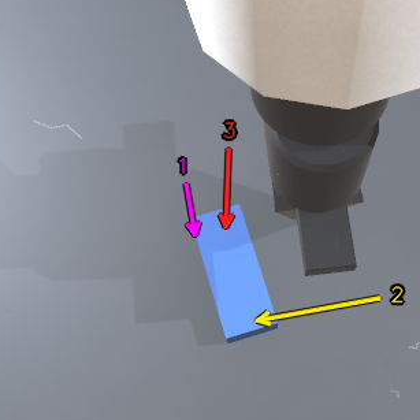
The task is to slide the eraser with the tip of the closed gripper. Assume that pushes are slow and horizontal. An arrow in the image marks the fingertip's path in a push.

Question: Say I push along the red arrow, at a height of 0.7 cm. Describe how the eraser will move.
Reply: It slides along with almost no turn.
